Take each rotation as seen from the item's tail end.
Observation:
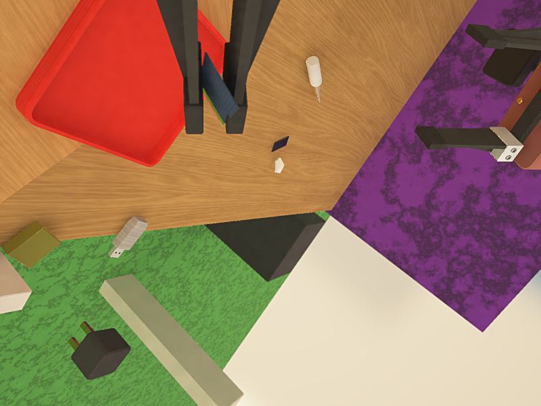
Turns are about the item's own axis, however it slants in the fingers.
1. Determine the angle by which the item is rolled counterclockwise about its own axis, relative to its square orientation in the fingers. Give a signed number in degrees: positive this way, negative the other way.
29.8

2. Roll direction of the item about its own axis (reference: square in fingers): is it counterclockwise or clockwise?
counterclockwise
